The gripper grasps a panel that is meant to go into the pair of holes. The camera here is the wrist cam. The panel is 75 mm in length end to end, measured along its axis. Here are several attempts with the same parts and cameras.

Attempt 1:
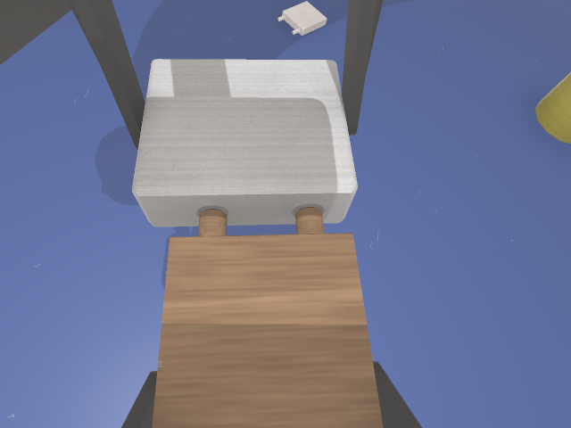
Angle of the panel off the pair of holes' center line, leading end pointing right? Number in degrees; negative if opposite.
0

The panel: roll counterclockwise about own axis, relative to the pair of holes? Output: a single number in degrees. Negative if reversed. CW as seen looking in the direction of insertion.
0

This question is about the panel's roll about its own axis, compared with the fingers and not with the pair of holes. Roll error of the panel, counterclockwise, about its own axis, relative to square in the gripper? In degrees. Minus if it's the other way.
0
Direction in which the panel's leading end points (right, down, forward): [-0.05, -0.88, 0.47]

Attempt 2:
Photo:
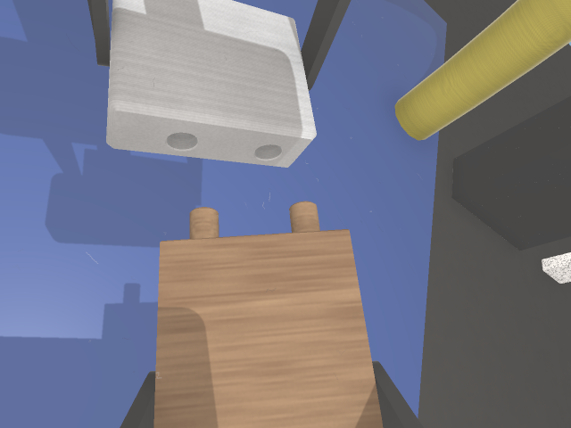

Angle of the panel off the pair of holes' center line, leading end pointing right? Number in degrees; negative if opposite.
2

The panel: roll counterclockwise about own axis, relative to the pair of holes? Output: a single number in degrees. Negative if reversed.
21

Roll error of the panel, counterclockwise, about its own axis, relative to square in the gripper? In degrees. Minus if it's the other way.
0
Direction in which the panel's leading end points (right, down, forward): [-0.09, -0.92, 0.38]

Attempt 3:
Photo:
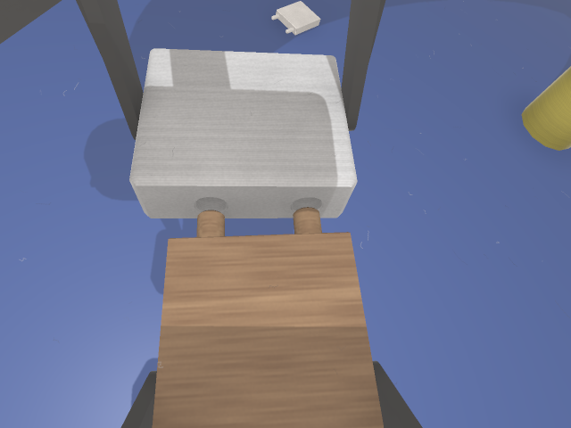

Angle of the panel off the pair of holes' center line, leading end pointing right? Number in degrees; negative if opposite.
-1

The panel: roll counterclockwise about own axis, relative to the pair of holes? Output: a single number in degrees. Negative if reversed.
2

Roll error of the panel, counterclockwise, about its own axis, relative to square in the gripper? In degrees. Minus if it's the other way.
0
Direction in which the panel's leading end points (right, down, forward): [-0.06, -0.87, 0.48]
